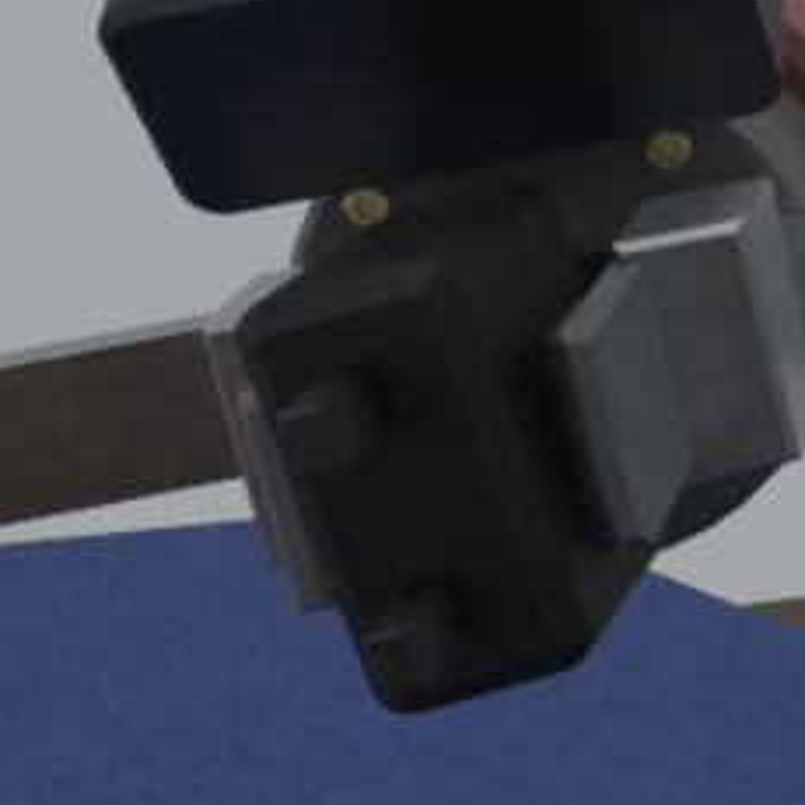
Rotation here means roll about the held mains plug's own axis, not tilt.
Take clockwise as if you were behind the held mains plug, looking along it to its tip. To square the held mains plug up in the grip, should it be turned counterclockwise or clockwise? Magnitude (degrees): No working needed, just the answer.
counterclockwise, 6°
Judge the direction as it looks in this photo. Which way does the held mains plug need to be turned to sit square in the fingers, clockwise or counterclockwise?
clockwise
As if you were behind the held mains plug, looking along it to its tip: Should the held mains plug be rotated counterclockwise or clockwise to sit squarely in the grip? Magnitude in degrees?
counterclockwise, 6°
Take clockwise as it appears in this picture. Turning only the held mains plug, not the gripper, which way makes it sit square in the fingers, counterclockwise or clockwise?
clockwise
